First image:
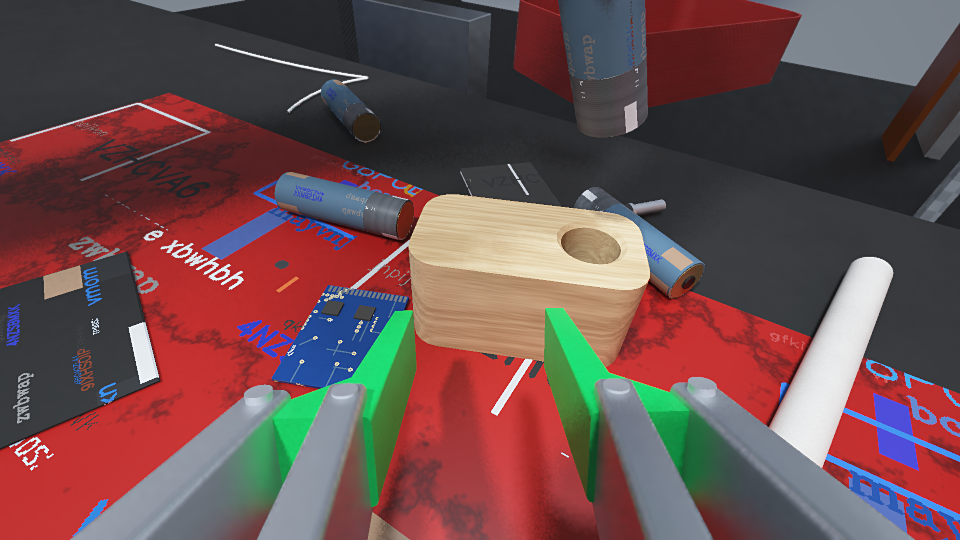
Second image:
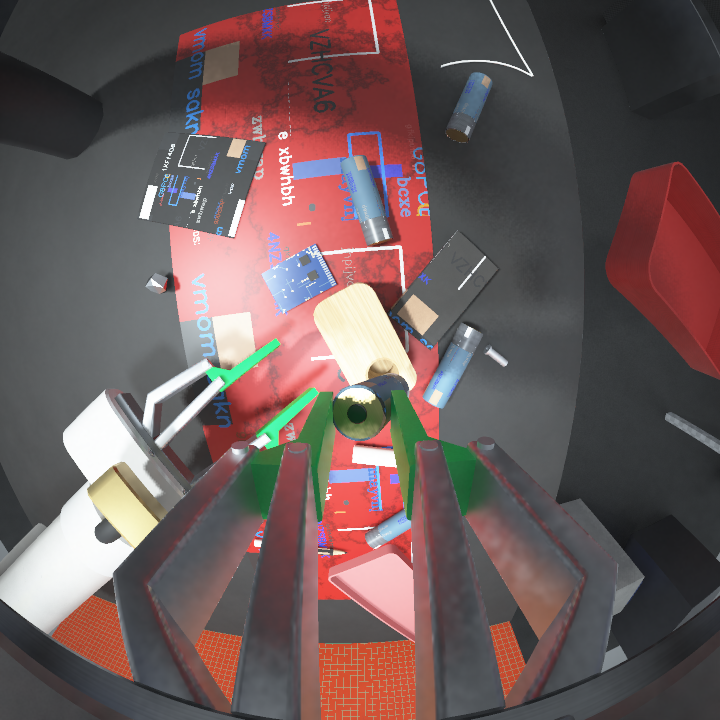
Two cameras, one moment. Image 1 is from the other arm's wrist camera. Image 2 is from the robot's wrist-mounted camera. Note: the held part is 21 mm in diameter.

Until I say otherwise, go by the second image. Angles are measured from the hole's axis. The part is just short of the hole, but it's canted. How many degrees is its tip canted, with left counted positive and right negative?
-11.7°
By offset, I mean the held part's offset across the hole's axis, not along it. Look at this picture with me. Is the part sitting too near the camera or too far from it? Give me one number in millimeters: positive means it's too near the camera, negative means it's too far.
+4 mm
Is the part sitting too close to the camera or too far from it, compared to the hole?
Too close
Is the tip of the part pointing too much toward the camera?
No
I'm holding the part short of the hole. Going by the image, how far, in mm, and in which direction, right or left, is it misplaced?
2 mm, right
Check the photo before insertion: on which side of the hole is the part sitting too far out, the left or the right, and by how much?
The right, 2 mm
